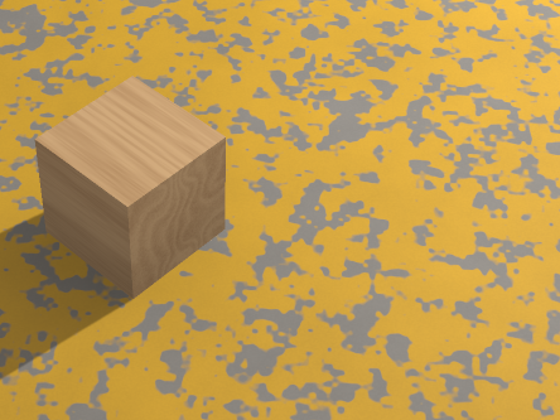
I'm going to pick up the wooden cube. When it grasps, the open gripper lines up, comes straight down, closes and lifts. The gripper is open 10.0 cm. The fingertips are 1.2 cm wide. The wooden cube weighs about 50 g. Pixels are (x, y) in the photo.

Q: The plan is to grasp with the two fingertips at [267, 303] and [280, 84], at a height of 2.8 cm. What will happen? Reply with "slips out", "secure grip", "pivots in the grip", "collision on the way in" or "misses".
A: misses
